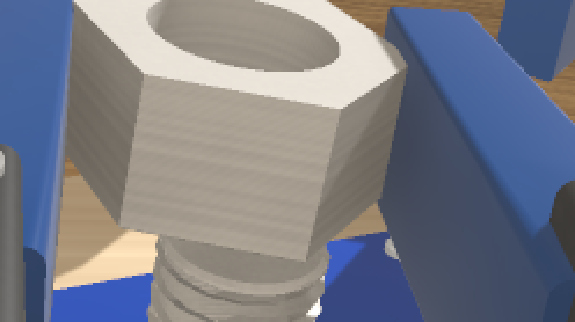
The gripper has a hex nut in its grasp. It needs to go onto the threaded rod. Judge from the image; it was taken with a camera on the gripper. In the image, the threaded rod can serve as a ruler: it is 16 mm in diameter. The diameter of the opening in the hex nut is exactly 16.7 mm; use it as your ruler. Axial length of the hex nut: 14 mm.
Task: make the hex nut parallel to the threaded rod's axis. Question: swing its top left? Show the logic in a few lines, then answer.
Lower end at (215, 169)
10 mm back along its center line: (235, 68)
If it were straight, that would be at (229, 68)
The difference has a component of 5.3 px right
At about 11.65 px/mm, that's 5.3 / 11.65 = 0.5 mm
Its top leans asin(0.5 / 10) = 3° that way, so its lower end points left
Final answer: Yes
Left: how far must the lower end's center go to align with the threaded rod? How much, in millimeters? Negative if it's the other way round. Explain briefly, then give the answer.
Lower end at (215, 169), threaded rod at (244, 235)
Gap along the axis ≈ 6.5 mm
Pushed straight on, it lands at (206, 232)
Its miss has a component of 38.1 px left
Scale that way ≈ 11.03 px/mm
Offset = 38.1 / 11.03 = 3.5 mm
Final answer: -3.5
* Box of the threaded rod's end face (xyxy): [165, 194, 323, 283]
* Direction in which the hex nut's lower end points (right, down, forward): [-0.14, 0.93, 0.33]
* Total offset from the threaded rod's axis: 3.5 mm
